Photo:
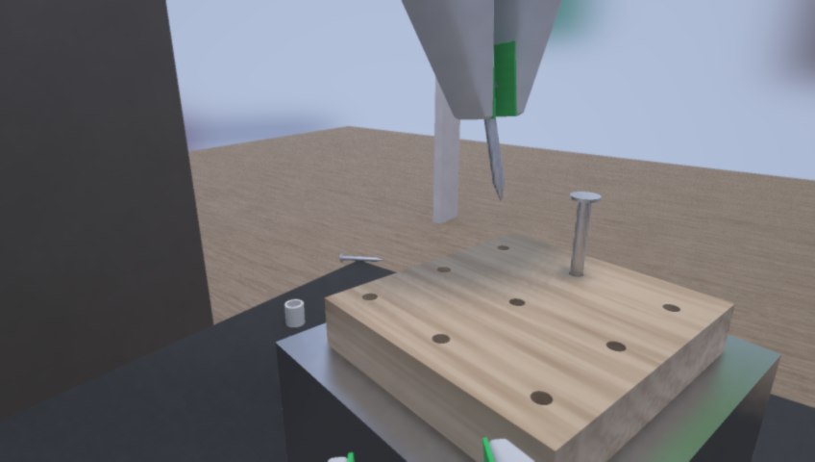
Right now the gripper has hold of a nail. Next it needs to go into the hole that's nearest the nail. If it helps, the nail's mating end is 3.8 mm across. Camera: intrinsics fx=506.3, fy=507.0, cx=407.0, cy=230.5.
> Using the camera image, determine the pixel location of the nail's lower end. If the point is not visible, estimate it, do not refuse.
(501, 200)
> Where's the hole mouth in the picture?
(503, 247)
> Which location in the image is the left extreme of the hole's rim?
(496, 247)
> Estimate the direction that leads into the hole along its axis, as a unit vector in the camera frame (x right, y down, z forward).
[0.00, 0.94, 0.33]
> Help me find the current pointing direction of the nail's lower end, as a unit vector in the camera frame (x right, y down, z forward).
[0.15, 0.99, 0.08]
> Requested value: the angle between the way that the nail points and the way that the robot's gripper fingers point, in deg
11°
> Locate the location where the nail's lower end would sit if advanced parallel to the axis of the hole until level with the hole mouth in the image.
(498, 251)
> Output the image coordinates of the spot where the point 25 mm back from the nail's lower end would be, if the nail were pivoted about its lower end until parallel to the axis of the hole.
(505, 122)
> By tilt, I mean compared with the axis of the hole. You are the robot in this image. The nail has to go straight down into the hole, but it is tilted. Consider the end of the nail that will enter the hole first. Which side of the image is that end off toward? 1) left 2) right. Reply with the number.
2
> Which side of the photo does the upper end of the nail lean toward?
The left.
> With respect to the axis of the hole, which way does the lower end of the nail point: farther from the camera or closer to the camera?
Closer
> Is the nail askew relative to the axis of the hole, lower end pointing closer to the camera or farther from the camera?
Closer
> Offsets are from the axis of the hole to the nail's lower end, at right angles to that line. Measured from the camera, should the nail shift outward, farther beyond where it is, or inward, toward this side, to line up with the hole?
Outward
